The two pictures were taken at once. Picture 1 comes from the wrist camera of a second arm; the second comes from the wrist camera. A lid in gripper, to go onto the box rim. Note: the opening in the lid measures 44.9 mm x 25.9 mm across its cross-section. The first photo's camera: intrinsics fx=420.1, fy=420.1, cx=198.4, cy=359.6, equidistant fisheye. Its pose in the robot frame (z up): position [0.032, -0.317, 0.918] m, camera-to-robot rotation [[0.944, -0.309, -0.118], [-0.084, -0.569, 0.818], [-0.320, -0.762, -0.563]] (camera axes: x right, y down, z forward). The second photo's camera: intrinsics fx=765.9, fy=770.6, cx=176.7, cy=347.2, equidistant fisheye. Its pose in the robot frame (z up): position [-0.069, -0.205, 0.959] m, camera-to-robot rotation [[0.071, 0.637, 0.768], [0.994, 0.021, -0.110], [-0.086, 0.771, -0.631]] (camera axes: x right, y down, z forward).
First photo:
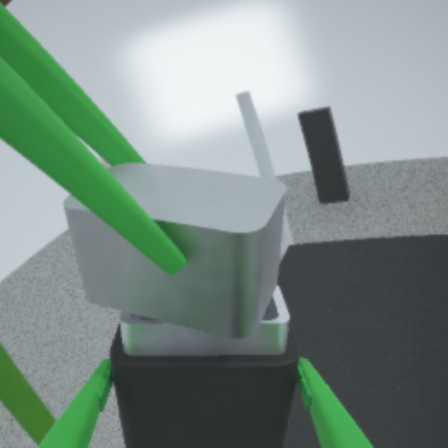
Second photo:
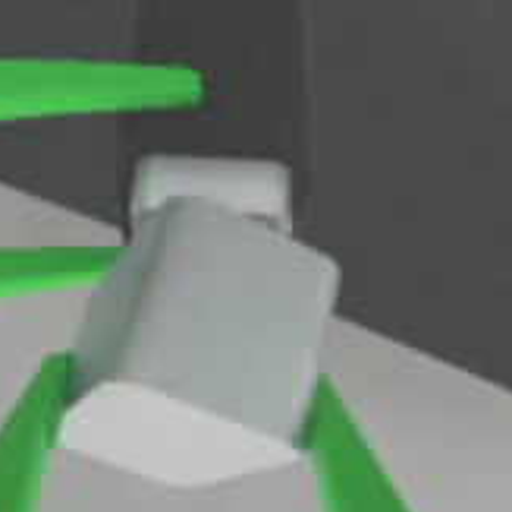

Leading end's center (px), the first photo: (180, 286)
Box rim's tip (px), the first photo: (204, 300)
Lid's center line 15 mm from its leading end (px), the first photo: (177, 238)
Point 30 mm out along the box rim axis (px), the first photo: (203, 191)
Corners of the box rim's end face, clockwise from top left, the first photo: (131, 283), (277, 282), (292, 323), (117, 324)
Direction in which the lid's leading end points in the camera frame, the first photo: [0.03, 0.68, 0.73]
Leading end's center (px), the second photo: (203, 284)
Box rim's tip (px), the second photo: (207, 276)
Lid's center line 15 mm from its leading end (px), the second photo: (178, 367)
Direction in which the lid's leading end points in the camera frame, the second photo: [0.27, -0.89, 0.37]
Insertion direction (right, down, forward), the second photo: [0.06, -0.93, 0.36]
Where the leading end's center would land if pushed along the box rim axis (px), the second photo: (204, 259)
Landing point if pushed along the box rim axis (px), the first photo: (181, 302)
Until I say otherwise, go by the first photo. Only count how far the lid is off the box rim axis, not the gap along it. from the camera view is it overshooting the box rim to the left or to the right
to the left
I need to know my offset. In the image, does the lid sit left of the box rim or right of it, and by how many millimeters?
Left of it, 6 mm
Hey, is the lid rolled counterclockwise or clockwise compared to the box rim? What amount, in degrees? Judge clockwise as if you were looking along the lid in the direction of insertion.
22° clockwise
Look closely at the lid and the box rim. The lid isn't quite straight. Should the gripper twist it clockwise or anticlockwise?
anticlockwise
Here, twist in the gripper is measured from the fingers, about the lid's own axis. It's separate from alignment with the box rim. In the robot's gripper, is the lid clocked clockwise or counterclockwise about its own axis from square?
Clockwise
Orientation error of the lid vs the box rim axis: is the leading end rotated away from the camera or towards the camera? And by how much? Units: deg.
12° away
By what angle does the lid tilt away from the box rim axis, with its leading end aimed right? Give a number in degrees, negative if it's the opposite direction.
+1
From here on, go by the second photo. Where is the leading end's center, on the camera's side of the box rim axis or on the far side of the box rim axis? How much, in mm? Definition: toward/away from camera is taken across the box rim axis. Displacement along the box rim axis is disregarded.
6 mm to the camera's side
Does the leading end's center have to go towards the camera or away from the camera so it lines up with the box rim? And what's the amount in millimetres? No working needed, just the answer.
6 mm away
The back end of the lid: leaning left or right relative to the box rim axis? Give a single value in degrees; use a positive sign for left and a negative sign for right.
+12
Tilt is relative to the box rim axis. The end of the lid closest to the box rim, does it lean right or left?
It leans right.
